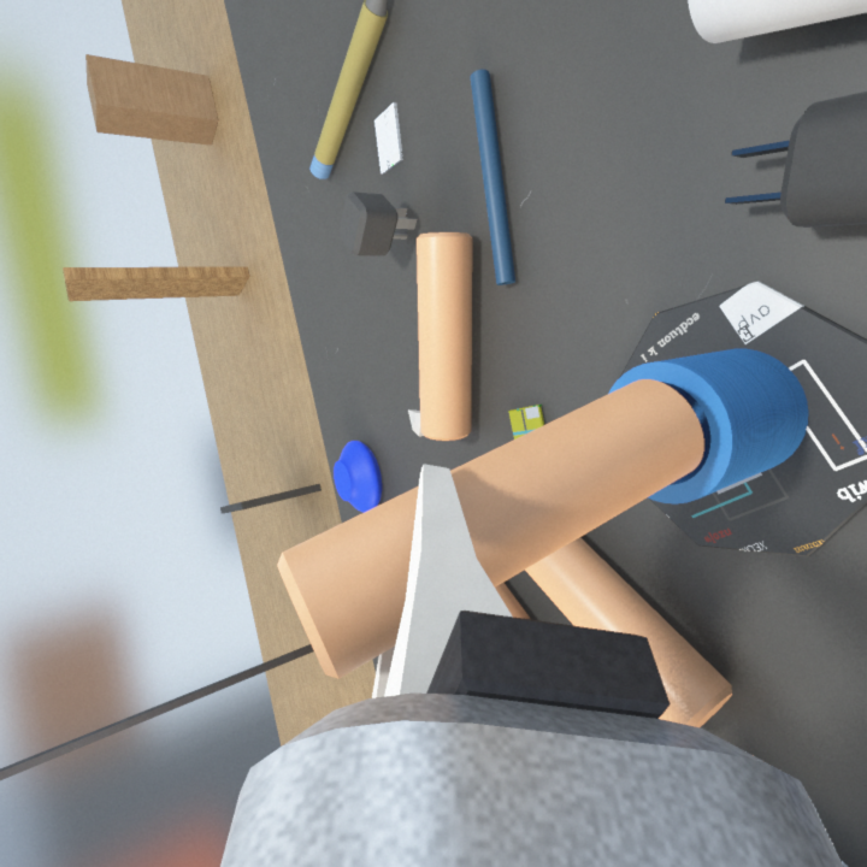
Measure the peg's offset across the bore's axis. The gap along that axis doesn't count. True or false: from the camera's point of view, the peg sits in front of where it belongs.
True
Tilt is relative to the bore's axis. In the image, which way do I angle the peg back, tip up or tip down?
Tip down
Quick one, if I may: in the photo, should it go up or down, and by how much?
Down, 2 mm
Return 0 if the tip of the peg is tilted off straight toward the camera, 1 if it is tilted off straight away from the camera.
0
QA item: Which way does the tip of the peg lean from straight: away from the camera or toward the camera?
The tip leans 14.1° toward the camera.
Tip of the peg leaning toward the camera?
Yes
